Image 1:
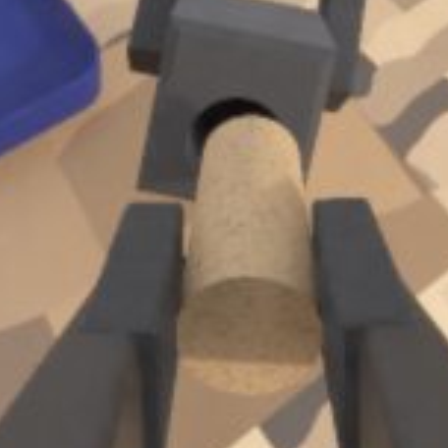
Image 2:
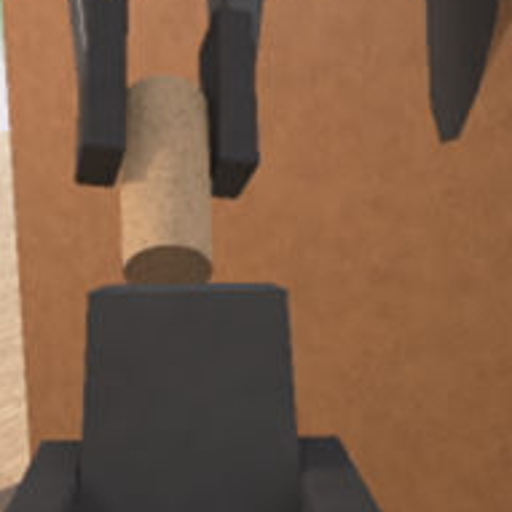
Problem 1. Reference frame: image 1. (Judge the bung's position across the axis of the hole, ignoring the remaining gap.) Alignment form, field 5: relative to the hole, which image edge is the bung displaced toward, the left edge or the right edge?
Right edge
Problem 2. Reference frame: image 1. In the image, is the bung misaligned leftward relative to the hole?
No
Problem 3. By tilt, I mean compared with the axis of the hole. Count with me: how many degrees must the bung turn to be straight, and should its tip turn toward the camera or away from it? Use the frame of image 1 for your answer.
11 degrees, away from the camera.
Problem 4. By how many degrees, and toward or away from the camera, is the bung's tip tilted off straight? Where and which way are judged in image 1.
11 degrees, toward the camera.
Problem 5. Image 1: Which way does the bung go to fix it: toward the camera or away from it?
Away from the camera, 0.9 mm.
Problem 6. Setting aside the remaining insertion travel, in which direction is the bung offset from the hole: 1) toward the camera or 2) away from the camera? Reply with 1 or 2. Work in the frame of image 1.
1
